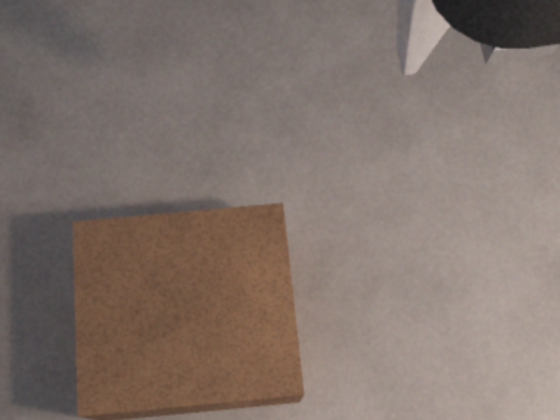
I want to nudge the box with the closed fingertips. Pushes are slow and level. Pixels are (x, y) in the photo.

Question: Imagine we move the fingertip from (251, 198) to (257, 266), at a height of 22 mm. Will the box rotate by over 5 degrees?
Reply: Yes.
